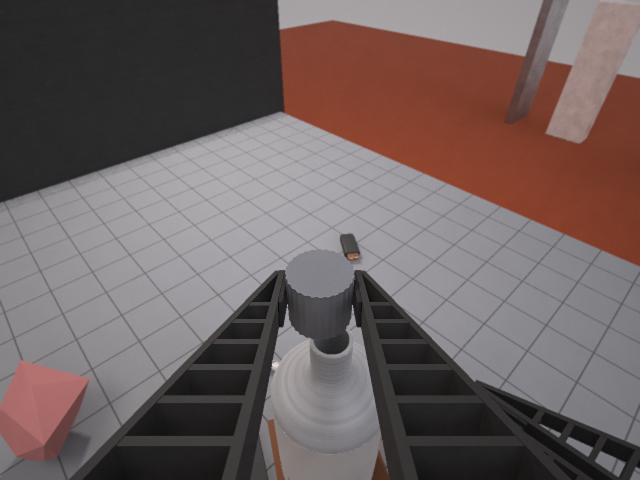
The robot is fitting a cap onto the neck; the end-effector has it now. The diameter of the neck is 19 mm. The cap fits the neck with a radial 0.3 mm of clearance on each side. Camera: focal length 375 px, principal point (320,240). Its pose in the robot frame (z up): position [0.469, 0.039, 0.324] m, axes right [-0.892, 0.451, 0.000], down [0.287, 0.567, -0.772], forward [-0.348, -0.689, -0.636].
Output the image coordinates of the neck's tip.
(331,338)

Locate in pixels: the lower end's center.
(320,313)

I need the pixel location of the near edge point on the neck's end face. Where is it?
(331,358)

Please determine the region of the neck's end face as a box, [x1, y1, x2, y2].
[309, 321, 353, 358]

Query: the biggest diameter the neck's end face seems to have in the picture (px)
44

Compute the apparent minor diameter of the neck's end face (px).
37

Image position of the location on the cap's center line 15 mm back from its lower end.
(319,287)

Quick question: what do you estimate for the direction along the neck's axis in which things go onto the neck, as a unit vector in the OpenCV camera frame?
[0.00, 0.77, 0.64]

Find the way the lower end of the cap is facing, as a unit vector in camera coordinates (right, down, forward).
[0.00, 0.77, 0.64]

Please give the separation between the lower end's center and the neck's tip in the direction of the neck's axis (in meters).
0.0173

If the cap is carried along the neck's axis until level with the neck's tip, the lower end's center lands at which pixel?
(320,340)

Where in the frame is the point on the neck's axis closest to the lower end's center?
(332,312)

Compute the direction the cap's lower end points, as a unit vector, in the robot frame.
[0.00, 0.00, -1.00]

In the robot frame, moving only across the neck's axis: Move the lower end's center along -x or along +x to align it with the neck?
-x

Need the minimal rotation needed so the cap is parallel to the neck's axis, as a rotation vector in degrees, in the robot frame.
[0, 0, 0]

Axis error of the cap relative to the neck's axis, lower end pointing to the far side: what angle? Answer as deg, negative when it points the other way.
0

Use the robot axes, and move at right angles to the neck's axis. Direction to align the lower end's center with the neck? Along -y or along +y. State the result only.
+y

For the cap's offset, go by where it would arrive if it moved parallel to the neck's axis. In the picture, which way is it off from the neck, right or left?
left
